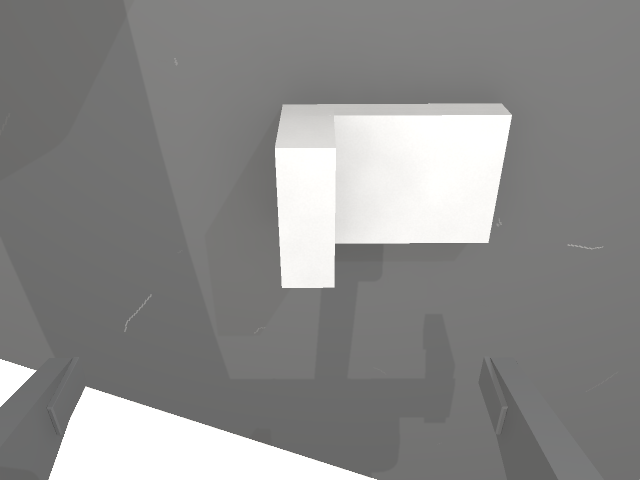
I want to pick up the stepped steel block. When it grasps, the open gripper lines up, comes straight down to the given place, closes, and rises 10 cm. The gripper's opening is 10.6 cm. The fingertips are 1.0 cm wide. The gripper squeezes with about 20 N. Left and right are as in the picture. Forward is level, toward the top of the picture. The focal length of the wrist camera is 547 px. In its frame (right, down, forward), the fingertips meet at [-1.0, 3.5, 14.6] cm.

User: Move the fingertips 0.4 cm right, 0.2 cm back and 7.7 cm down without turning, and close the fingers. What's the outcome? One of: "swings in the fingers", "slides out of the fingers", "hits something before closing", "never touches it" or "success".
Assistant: success
